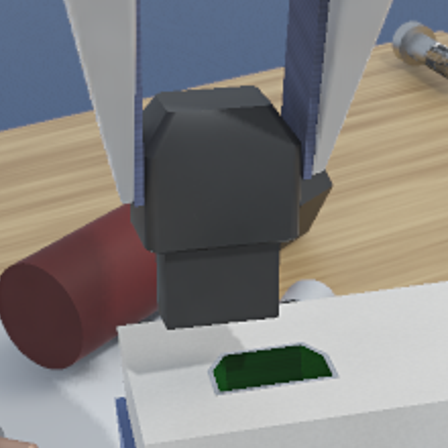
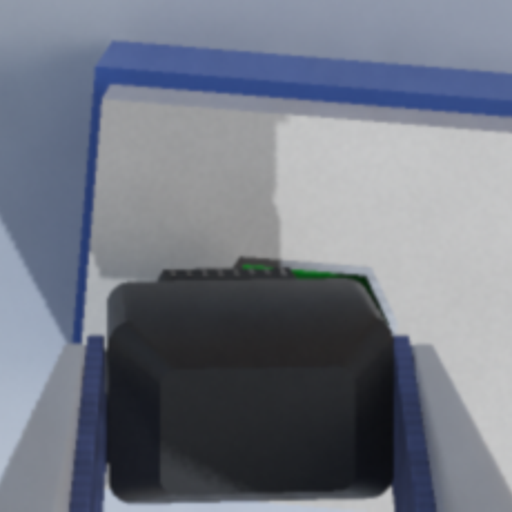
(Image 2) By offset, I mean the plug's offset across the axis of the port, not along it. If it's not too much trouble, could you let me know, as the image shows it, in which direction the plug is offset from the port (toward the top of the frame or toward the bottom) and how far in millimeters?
Toward the top of the frame, 3 mm
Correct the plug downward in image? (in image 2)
Yes
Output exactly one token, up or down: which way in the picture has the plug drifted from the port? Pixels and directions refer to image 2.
up
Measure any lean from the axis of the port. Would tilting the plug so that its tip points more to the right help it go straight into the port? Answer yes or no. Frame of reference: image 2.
yes
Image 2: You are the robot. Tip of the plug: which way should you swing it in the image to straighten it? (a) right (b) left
a
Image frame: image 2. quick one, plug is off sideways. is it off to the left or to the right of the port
to the left
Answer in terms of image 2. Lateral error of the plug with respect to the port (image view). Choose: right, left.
Left
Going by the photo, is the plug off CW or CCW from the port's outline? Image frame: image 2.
It's off 5° CCW.
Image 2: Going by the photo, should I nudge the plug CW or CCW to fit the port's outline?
Nudge it 5° CW.
